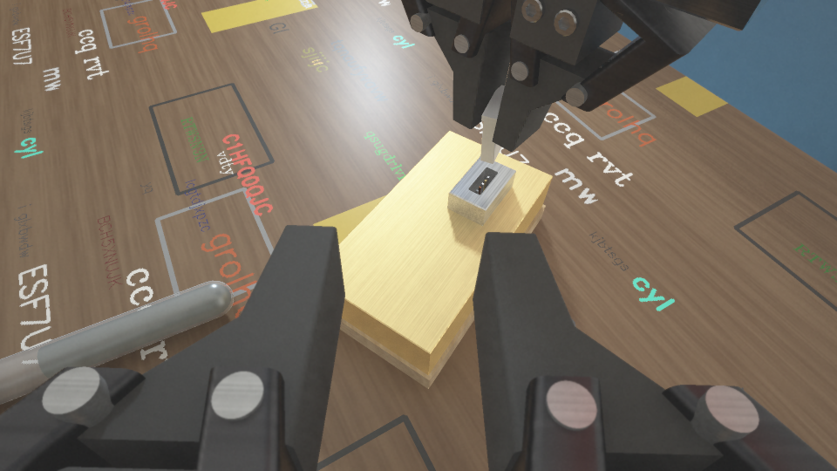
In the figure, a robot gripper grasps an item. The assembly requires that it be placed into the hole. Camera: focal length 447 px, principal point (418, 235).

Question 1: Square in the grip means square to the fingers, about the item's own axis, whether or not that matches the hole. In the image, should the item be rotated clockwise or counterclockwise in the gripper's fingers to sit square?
clockwise

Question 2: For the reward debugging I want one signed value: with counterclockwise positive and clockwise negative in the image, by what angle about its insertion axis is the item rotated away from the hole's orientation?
9°

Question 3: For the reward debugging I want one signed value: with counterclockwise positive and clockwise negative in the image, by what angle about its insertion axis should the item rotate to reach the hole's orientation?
-9°

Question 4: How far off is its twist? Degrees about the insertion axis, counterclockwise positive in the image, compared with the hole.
+9

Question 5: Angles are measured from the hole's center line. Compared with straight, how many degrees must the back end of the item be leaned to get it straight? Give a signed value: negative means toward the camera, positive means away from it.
+4°

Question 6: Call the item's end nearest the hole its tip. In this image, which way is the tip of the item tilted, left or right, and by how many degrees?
Right, 3 degrees

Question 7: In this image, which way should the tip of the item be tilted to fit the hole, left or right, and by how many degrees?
Left, 3 degrees

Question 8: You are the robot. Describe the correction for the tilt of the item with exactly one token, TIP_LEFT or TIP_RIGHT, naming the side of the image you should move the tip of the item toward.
TIP_LEFT

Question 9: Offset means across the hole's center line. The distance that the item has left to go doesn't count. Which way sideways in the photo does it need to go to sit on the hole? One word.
left

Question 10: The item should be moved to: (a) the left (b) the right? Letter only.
a
